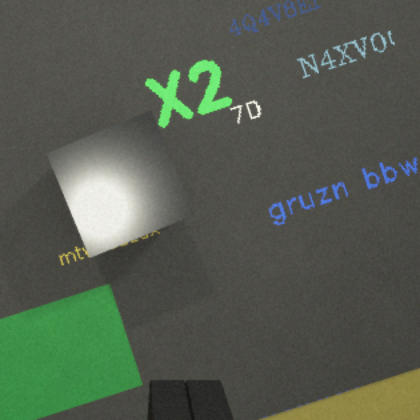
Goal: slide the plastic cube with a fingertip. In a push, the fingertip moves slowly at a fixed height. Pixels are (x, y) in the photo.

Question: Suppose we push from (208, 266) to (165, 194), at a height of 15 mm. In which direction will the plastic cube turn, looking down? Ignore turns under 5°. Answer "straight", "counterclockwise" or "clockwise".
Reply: counterclockwise
